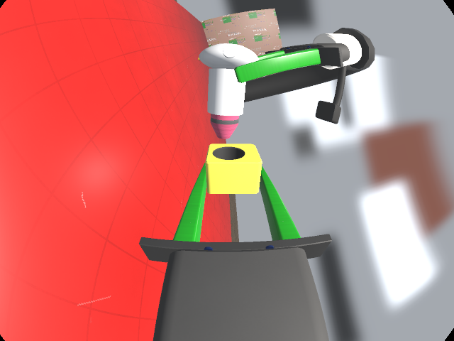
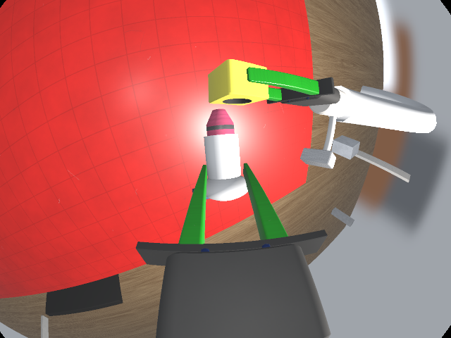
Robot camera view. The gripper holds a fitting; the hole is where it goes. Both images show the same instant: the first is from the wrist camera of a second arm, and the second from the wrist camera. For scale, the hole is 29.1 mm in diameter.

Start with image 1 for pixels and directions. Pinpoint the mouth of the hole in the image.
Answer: [228, 152]
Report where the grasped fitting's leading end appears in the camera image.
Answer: [223, 136]
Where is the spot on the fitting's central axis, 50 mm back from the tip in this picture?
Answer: [226, 88]
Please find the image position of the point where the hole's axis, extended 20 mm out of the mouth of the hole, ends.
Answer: [229, 132]
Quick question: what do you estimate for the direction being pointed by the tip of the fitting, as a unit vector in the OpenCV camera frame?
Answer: [-0.06, 0.85, 0.52]
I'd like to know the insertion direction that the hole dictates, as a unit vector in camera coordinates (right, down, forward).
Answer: [0.00, 0.87, 0.50]
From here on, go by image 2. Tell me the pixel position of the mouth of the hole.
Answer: [237, 101]
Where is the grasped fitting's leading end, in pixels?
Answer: [218, 110]
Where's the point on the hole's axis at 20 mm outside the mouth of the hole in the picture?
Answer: [237, 120]
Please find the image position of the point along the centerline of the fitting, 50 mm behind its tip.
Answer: [222, 158]
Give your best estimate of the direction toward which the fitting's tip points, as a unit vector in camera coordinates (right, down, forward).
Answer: [-0.08, -0.98, -0.16]
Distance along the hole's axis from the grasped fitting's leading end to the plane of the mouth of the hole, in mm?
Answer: 9.5 mm
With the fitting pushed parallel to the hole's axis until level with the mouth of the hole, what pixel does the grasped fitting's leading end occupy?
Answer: [218, 101]
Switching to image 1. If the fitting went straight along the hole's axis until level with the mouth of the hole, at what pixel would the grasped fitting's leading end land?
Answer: [223, 145]
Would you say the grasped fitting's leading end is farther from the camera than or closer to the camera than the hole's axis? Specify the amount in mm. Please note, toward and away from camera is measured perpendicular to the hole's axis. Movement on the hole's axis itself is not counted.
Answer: farther, 19.3 mm
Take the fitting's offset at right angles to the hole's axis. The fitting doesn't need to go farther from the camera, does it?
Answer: No, it doesn't.
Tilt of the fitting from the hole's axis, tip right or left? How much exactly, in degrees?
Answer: left, 4°
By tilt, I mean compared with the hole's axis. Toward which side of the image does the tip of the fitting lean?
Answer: Left
